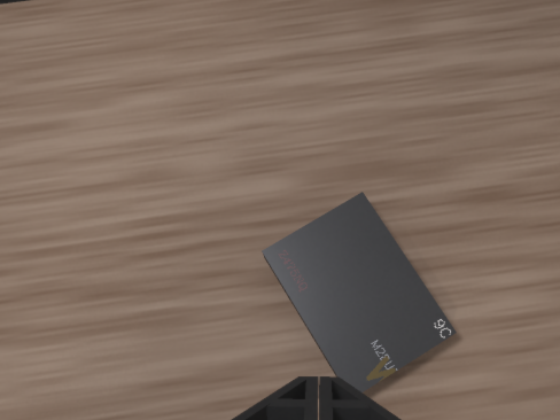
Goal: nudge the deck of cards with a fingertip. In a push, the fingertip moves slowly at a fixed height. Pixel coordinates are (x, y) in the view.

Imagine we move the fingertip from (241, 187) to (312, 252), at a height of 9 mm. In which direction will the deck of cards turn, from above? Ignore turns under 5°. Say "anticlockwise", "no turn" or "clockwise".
no turn
